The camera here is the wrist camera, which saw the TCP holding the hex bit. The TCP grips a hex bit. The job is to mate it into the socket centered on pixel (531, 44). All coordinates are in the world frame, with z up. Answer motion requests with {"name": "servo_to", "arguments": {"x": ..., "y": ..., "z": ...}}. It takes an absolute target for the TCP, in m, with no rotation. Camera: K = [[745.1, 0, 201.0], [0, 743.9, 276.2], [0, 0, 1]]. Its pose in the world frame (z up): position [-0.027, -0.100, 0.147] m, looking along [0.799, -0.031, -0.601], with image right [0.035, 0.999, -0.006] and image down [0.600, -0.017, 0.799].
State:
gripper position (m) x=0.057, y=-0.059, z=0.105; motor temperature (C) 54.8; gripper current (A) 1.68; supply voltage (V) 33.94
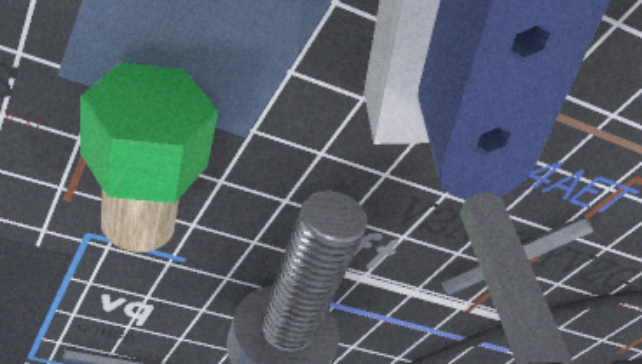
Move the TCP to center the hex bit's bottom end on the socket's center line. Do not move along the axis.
{"name": "servo_to", "arguments": {"x": 0.058, "y": -0.041, "z": 0.105}}

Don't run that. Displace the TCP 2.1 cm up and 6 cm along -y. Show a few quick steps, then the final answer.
Now at x=0.057, y=-0.059, z=0.105
Move by x=0.000, y=-0.060, z=0.021
x: 0.057 + 0.000 = 0.057
y: -0.059 - 0.060 = -0.119
z: 0.105 + 0.021 = 0.126
Final answer: {"name": "servo_to", "arguments": {"x": 0.057, "y": -0.119, "z": 0.126}}
